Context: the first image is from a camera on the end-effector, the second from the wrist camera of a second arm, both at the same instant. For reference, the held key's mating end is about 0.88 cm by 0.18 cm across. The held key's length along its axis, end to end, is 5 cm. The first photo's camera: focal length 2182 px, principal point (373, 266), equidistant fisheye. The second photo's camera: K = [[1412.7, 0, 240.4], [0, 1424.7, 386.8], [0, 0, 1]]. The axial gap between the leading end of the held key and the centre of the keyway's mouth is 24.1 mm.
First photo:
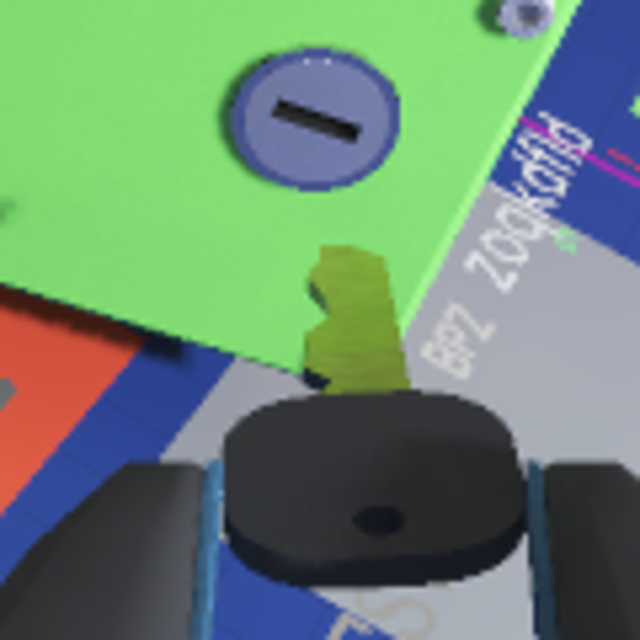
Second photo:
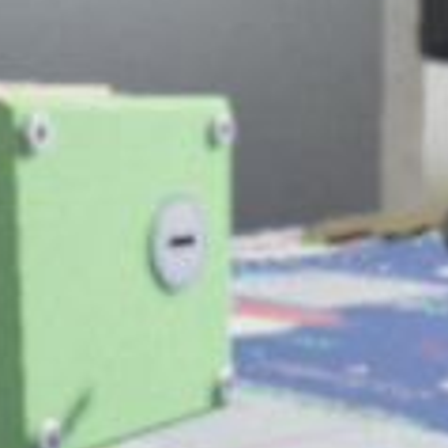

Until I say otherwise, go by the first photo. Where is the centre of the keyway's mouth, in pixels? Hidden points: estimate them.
(316, 121)
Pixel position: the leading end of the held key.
(334, 253)
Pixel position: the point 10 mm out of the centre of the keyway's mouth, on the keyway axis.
(318, 175)
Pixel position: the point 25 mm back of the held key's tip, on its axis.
(357, 393)
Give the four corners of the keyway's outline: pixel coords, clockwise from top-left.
(278, 98), (362, 126), (354, 144), (270, 116)
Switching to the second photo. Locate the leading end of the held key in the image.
(303, 239)
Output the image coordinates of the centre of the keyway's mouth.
(181, 241)
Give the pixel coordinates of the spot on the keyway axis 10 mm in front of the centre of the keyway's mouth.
(229, 243)
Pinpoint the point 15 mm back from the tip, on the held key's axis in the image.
(382, 229)
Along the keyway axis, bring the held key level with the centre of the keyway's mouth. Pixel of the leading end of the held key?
(184, 235)
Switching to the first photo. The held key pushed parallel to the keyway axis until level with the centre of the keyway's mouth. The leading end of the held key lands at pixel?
(329, 116)
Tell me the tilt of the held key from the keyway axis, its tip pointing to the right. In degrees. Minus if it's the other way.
-3
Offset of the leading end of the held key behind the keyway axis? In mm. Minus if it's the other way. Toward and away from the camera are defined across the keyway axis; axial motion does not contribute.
-0.6
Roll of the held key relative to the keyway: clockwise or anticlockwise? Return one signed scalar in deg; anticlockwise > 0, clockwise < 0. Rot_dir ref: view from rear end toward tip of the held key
23
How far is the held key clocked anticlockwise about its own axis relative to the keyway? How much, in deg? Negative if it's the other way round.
23
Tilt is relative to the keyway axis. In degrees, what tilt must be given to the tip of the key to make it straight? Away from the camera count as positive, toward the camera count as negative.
-8°
